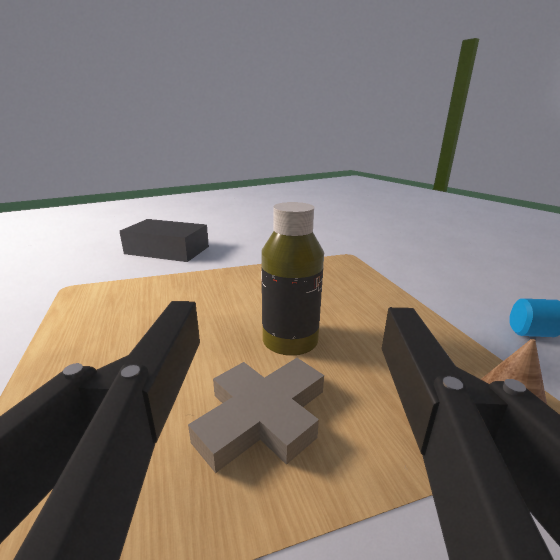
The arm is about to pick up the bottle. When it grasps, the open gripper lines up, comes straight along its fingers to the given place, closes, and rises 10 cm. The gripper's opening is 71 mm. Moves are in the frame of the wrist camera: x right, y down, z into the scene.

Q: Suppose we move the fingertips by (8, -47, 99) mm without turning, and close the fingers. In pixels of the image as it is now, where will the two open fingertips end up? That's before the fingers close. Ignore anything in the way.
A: (245, 234) and (352, 236)

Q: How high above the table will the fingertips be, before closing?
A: 93 mm

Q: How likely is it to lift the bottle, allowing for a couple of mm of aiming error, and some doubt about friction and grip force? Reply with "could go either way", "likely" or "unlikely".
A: unlikely

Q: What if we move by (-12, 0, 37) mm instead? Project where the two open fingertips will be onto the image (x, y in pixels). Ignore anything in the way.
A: (191, 313) and (336, 318)

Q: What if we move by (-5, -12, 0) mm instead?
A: (184, 292) and (370, 298)
